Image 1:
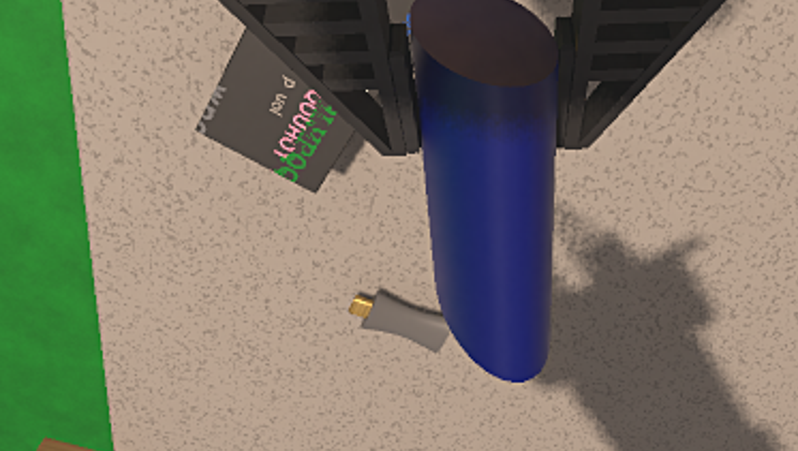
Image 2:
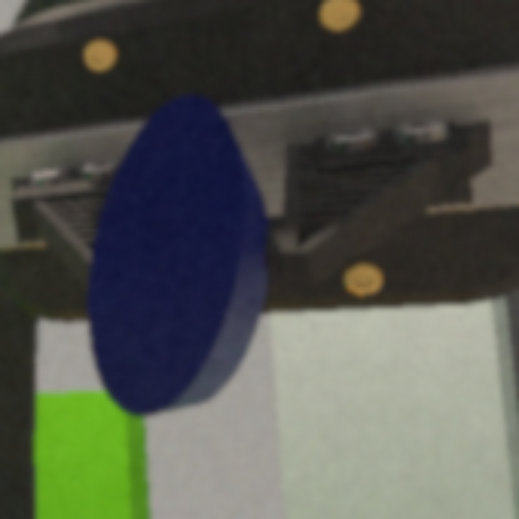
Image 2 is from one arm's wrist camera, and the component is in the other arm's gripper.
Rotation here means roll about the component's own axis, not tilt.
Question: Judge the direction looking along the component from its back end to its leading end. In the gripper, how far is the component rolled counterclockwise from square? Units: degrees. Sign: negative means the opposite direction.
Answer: 13.6
